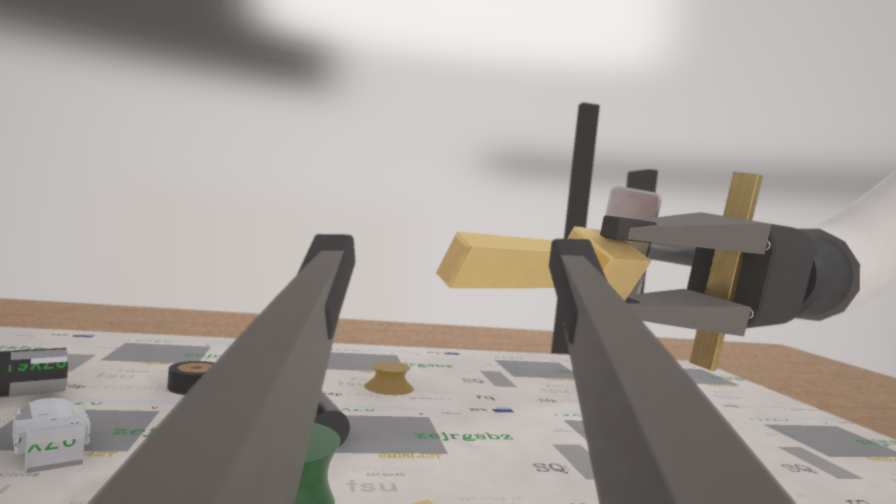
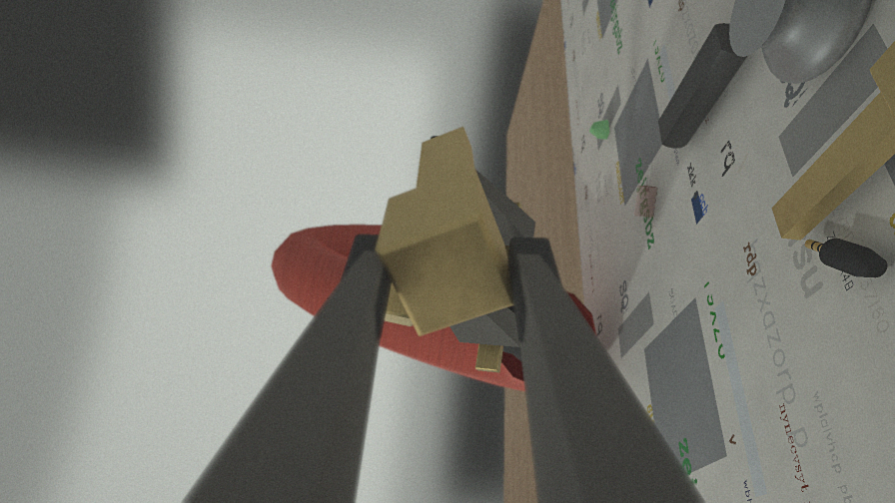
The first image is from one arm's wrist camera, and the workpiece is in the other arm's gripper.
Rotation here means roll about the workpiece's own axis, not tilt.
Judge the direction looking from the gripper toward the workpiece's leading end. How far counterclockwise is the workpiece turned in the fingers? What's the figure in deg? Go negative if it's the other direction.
22.4
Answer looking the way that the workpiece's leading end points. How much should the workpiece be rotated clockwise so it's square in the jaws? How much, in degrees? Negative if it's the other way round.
22.4
